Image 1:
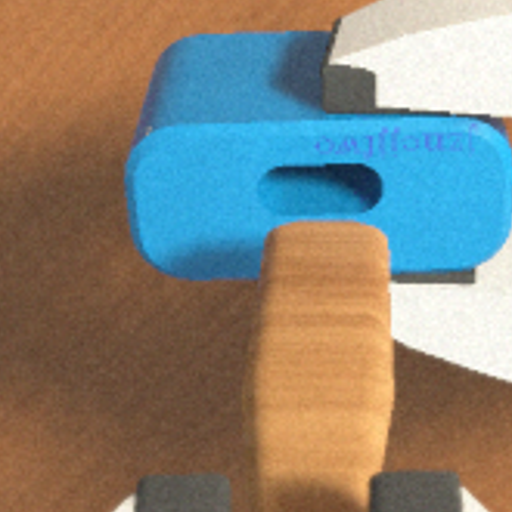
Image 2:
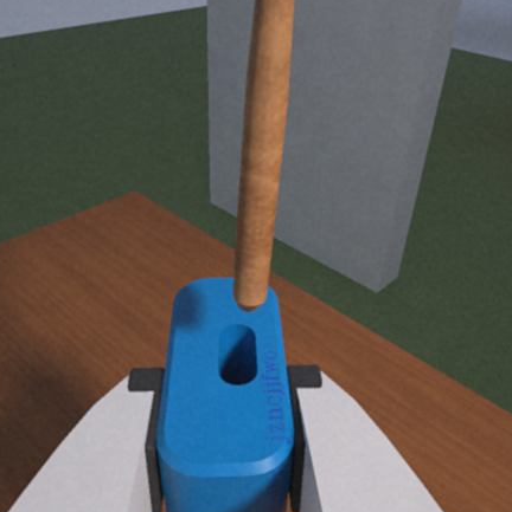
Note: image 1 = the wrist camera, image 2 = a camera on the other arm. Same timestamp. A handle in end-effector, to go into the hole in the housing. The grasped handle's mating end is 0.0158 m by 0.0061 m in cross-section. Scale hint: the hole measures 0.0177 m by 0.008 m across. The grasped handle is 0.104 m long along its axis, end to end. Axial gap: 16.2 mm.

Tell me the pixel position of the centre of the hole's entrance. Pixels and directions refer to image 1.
(320, 189)
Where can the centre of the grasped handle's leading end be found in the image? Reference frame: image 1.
(326, 232)
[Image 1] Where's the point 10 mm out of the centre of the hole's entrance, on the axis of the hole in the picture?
(320, 223)
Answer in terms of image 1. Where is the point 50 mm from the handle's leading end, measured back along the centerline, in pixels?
(314, 455)
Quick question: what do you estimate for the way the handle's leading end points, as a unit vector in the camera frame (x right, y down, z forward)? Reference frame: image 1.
[-0.01, -0.43, 0.90]
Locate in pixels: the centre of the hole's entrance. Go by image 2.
(237, 352)
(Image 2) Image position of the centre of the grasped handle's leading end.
(248, 295)
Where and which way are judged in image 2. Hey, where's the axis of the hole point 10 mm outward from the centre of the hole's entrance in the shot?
(237, 316)
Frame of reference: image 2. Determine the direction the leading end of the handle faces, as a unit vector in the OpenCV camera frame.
[-0.08, 0.83, 0.55]
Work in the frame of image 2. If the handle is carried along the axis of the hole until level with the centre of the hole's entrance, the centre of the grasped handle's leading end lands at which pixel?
(247, 356)
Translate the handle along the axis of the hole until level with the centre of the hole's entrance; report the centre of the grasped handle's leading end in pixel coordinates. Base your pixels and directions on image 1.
(326, 177)
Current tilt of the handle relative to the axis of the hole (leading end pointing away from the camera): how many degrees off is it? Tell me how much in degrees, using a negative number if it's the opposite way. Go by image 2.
-1
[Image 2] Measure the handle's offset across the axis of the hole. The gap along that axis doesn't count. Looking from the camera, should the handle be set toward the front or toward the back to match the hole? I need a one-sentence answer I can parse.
It should be set toward the back.
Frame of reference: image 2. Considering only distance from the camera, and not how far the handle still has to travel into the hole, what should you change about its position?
Move it farther from the camera
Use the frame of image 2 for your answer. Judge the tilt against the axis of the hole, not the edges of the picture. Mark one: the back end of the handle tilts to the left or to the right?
right
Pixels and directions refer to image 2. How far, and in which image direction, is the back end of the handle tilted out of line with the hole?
3° to the right
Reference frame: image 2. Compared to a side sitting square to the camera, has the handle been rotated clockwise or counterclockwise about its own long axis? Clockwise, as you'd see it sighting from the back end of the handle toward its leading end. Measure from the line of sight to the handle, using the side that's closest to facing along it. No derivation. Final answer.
counterclockwise
